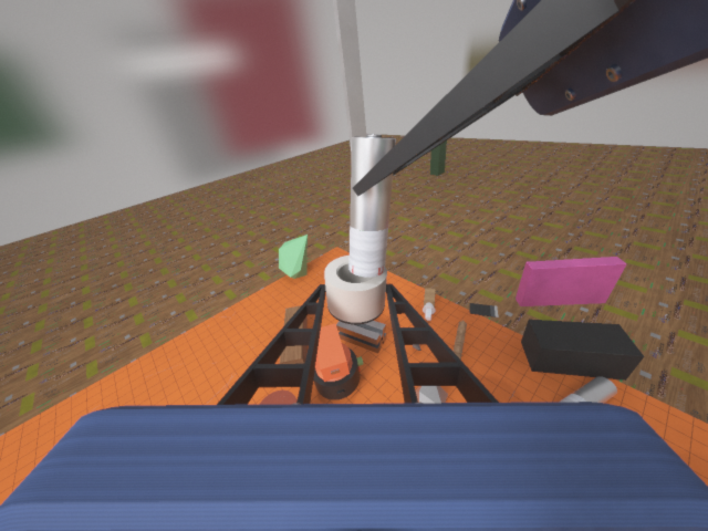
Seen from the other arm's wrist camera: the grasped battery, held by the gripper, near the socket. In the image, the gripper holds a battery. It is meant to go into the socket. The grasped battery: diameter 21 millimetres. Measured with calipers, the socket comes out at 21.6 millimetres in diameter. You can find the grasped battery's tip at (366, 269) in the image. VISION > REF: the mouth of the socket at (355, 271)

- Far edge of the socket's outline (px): (356, 261)
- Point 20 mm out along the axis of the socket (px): (355, 241)
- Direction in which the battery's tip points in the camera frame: [-0.03, 0.90, 0.43]
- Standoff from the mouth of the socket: 2 mm
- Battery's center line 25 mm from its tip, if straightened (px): (367, 231)
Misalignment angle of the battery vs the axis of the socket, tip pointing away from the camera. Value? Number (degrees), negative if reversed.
-9
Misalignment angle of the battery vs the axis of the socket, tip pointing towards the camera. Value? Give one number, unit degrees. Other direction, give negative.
+9
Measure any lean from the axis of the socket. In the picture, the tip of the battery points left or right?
left
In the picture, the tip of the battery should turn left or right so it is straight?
right
